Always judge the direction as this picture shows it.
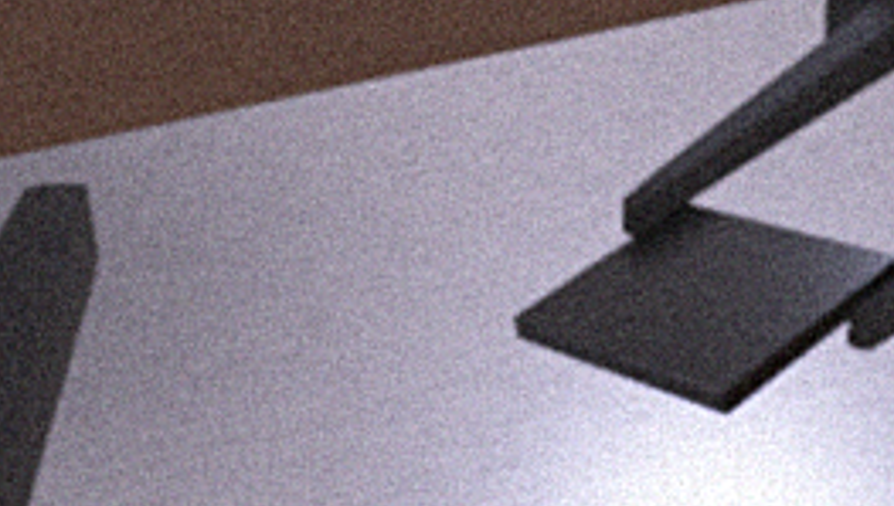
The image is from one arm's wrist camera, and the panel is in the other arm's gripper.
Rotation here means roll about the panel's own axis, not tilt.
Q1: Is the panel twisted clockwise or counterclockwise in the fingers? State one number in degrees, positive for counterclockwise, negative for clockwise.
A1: +11.3
